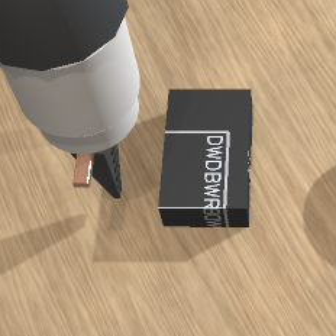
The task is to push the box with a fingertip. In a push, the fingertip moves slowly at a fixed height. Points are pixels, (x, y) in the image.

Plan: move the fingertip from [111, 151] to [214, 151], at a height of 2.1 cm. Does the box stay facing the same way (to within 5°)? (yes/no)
yes
